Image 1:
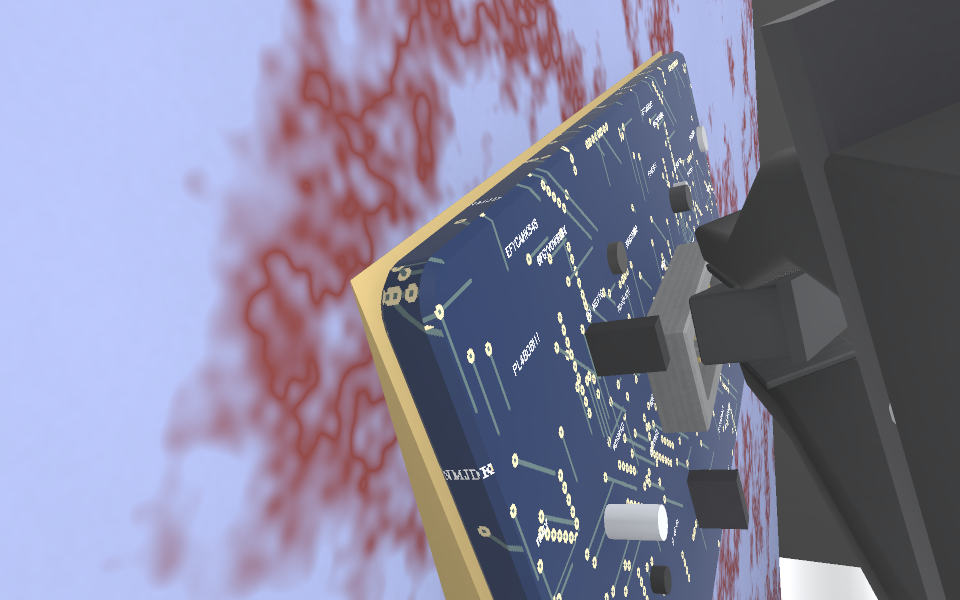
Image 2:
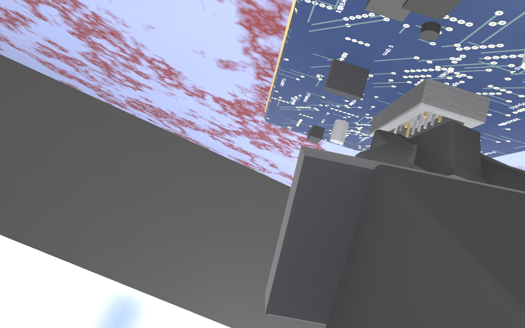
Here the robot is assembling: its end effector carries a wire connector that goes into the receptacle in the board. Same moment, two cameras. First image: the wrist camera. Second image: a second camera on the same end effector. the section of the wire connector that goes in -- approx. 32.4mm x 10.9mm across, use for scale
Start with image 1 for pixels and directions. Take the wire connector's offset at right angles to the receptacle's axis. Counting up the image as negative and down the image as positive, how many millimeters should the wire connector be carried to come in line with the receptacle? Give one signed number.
+2 mm
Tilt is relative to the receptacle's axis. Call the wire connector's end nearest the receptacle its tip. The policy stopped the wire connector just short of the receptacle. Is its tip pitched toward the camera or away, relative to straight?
Its tip is pitched away from the camera.
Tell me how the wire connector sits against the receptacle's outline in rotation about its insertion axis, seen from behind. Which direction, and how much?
Clockwise, 17 degrees
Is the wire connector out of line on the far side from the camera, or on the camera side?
On the camera side, 1 mm.
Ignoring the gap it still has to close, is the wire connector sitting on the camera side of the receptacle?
Yes
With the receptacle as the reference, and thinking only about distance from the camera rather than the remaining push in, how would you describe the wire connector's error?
Closer to the camera than the target
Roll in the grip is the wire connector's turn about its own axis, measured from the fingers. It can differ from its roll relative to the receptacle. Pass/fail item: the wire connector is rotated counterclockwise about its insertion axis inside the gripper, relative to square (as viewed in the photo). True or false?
False
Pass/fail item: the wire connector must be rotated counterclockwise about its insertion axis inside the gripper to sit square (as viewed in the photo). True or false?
True
